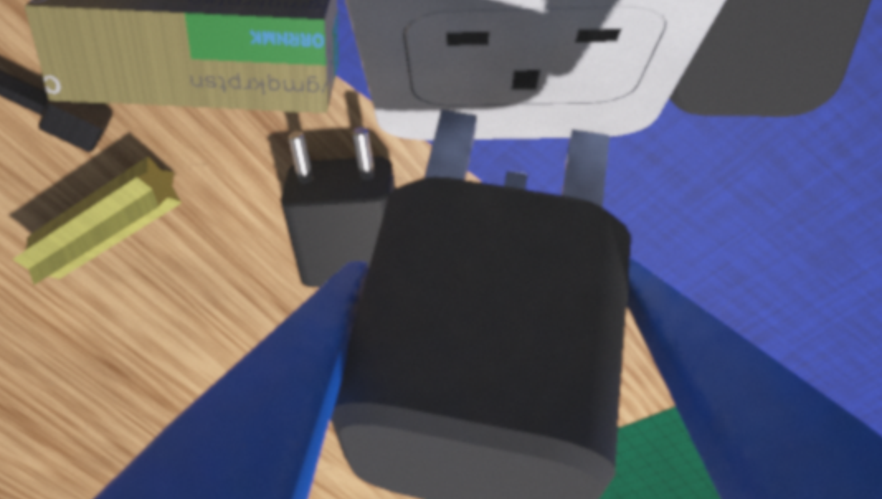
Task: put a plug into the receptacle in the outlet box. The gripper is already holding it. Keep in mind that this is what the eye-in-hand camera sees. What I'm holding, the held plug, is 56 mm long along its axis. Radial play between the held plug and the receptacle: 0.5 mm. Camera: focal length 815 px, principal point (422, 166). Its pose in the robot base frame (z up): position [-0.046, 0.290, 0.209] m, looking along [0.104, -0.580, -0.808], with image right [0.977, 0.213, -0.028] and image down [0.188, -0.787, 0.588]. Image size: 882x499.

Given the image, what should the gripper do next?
Swing the plug's back end 10° to the right and 17° further from the camera, pivoting on its tip. Move the plug 2 mm to the right and 4 mm nearer to the camera. Then guide it straight in.
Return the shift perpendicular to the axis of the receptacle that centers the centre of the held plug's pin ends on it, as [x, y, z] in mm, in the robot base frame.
[1.2, 3.7, 2.3]
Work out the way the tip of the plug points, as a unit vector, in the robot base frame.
[0.10, 0.36, -0.93]
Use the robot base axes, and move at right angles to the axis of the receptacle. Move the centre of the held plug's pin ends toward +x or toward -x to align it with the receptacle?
+x
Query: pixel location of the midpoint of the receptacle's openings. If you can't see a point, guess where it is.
(528, 62)
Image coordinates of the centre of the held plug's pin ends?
(519, 159)
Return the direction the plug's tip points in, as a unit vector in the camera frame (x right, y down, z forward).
[0.20, -0.81, 0.55]
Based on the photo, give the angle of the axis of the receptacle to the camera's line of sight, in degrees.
64°
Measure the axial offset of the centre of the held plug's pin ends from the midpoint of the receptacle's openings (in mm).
17 mm
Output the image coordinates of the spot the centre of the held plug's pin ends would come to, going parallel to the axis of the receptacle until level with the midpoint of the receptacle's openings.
(515, 72)
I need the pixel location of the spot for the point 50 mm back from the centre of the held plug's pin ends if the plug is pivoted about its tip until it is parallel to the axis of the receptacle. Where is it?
(531, 457)
